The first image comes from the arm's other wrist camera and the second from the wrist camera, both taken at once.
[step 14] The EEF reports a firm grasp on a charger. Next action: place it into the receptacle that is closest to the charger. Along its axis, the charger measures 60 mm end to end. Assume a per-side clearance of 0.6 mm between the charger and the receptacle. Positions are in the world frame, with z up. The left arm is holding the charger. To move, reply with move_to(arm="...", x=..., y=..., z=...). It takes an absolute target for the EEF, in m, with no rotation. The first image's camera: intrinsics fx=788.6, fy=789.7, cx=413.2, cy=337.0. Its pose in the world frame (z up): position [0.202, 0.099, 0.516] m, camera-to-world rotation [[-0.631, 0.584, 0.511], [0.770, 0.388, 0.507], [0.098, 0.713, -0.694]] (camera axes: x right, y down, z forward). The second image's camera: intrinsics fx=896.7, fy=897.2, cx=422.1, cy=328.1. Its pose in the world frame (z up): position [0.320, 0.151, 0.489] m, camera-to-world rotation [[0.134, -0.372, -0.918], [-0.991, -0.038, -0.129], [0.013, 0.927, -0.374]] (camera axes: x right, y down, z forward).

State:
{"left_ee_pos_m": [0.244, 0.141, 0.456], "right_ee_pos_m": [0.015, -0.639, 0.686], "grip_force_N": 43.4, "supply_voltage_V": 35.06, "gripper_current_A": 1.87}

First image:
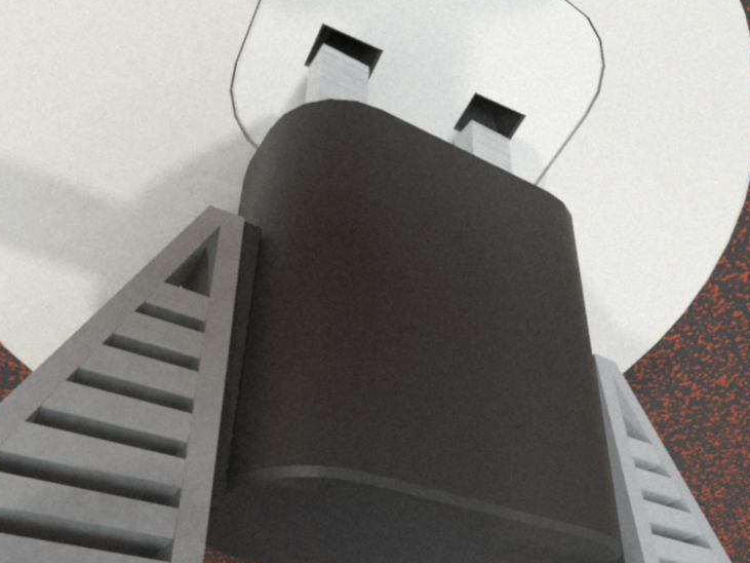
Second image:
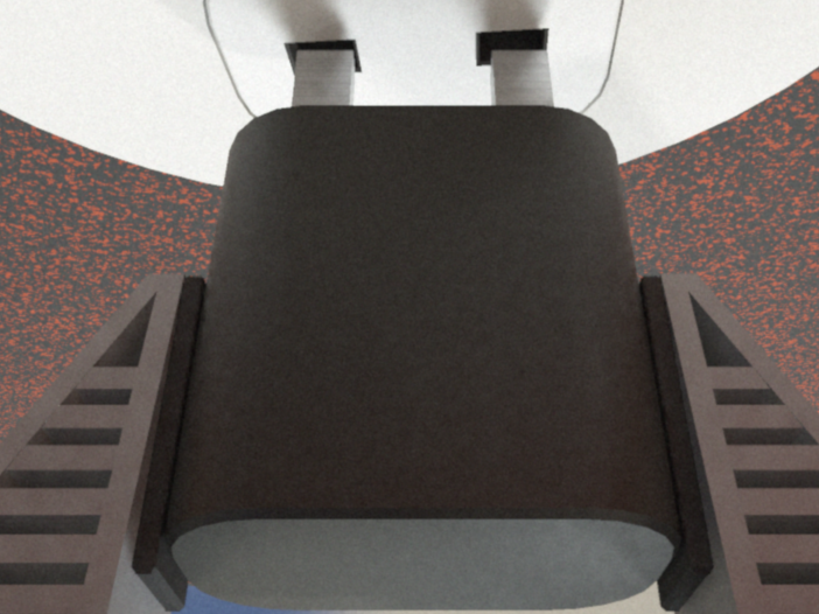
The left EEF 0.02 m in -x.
move_to(arm="left", x=0.224, y=0.141, z=0.456)

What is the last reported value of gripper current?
1.87 A
